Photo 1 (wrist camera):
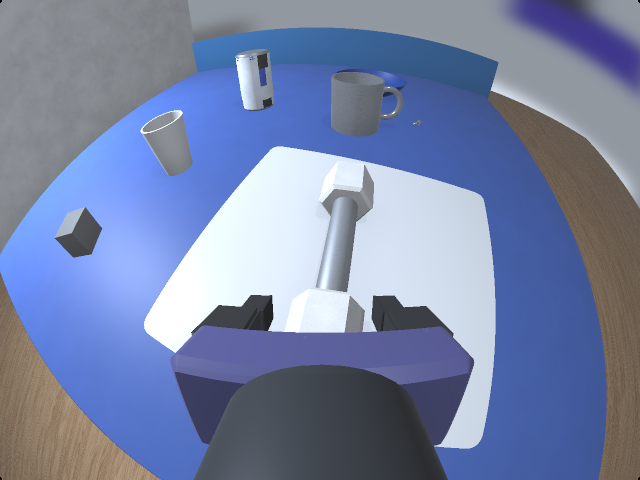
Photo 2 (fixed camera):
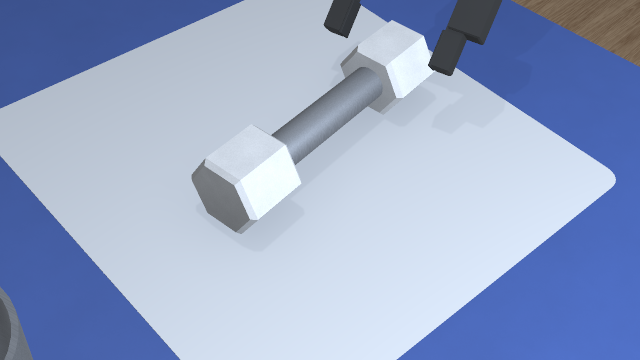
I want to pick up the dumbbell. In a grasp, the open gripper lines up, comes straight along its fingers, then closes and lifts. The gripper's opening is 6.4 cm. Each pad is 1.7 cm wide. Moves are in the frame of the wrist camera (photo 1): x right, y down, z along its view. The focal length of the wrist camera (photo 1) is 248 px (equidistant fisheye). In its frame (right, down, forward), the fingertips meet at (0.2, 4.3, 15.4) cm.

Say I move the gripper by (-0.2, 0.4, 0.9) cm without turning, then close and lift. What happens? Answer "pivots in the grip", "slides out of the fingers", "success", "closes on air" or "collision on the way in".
slides out of the fingers
